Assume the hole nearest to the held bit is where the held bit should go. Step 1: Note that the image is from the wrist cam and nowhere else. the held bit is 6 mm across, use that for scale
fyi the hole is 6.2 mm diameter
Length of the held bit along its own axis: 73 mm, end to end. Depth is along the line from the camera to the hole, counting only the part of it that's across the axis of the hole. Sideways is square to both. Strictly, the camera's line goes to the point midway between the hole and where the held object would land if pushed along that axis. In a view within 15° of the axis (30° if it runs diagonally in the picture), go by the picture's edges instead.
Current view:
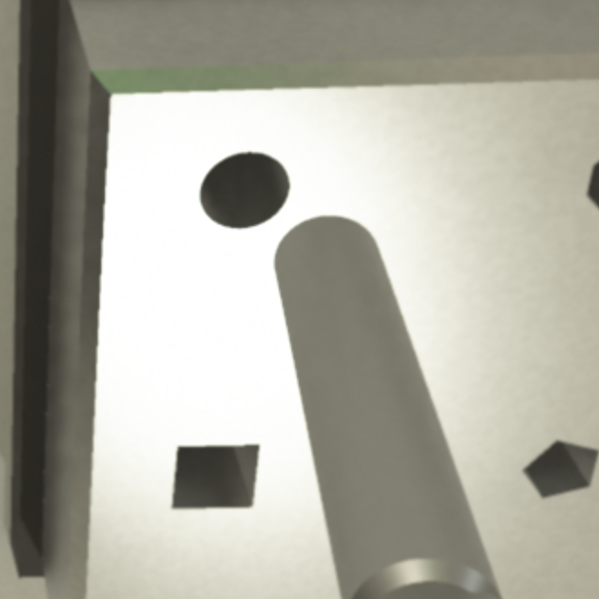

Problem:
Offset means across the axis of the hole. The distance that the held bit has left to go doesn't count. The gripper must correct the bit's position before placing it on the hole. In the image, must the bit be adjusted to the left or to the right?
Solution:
To the left
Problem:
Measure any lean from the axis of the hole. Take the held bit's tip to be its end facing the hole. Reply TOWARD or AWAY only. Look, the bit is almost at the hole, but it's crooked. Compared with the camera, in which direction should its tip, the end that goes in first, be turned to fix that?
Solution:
TOWARD
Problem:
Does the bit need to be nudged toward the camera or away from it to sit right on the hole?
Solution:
Away from it
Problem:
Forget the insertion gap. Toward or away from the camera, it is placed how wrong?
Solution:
Too much toward the camera
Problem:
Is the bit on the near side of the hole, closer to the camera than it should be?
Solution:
Yes
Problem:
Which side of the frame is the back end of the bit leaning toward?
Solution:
Left
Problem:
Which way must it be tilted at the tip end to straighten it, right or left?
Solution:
left
